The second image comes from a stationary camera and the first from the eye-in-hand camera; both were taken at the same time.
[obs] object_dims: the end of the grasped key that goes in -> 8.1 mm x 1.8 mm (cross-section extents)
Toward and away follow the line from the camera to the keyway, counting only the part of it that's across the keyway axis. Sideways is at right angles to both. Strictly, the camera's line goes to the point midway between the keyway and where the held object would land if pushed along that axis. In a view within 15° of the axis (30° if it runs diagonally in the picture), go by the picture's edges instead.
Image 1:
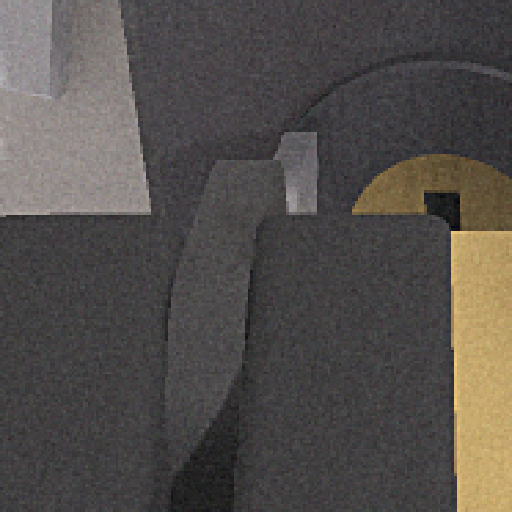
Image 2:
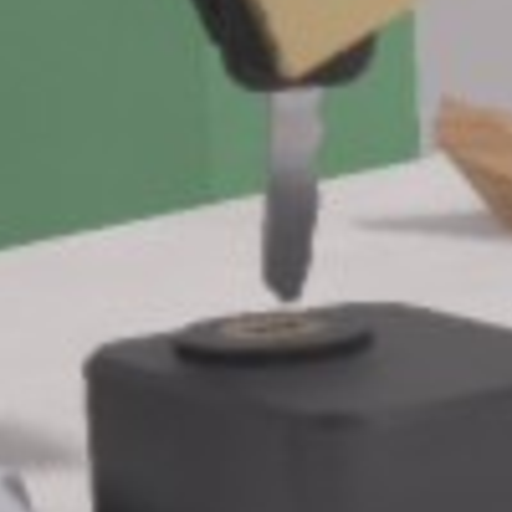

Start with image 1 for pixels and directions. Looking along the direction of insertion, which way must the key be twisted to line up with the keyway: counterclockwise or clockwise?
counterclockwise
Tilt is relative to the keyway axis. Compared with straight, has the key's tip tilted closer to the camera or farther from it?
Farther from the camera.
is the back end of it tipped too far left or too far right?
right
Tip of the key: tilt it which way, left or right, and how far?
8.4° to the right
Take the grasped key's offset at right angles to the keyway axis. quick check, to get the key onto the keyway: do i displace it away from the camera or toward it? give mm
away from the camera, 2 mm
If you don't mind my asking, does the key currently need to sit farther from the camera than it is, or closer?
farther
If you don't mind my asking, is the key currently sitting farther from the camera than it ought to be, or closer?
closer
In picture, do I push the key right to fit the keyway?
Yes
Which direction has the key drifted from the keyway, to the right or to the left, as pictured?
It has drifted to the left.
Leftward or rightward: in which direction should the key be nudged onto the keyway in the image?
Rightward
